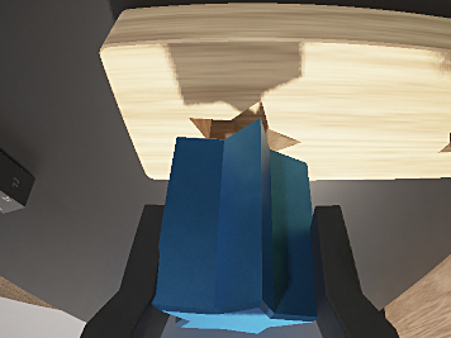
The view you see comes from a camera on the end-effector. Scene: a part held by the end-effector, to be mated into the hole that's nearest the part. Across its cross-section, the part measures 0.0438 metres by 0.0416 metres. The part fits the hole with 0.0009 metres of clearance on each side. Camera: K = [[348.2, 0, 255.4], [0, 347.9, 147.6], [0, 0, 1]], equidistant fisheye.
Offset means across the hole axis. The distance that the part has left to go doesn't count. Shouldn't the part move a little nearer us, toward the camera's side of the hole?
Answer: No

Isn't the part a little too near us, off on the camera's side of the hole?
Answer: Yes

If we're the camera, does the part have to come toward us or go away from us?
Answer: away from us

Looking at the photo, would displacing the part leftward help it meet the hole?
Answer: No

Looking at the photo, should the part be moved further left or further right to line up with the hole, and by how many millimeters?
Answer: Further right, 1.0 mm
